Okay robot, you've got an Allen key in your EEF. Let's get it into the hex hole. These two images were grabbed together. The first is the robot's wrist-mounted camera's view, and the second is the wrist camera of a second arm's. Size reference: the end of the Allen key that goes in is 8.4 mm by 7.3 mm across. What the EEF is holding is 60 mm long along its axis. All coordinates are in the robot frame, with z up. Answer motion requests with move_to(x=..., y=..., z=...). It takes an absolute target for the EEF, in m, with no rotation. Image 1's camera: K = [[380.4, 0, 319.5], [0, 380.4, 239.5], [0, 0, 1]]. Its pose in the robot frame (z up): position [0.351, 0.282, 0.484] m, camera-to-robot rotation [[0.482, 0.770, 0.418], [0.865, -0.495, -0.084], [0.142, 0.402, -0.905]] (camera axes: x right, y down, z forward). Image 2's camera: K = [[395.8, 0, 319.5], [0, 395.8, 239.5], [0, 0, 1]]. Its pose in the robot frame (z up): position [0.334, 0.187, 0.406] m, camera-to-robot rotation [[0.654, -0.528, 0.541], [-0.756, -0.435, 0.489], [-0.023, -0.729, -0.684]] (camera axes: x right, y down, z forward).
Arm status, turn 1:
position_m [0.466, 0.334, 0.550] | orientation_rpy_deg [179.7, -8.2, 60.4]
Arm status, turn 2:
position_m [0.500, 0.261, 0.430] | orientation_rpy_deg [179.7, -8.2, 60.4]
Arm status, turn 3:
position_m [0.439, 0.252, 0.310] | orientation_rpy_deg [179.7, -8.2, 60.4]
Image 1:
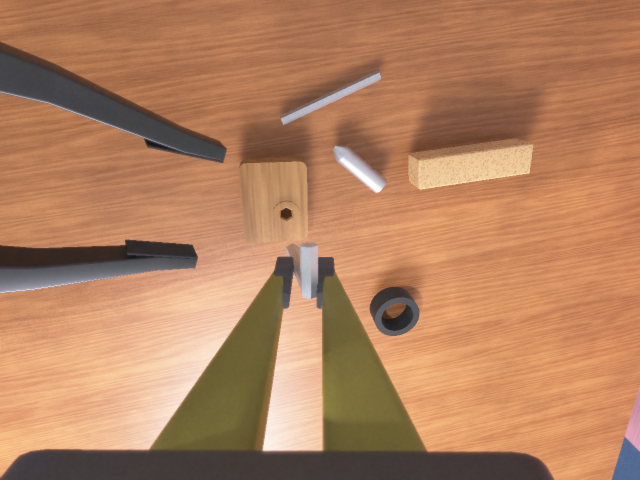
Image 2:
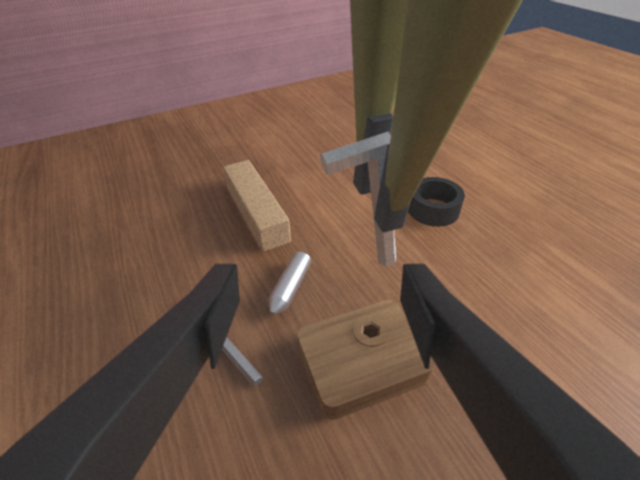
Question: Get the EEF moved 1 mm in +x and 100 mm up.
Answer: move_to(x=0.440, y=0.252, z=0.410)
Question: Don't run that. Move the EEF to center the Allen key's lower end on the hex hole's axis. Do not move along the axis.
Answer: move_to(x=0.435, y=0.254, z=0.310)
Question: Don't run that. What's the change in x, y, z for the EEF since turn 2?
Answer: [-0.061, -0.009, -0.120]
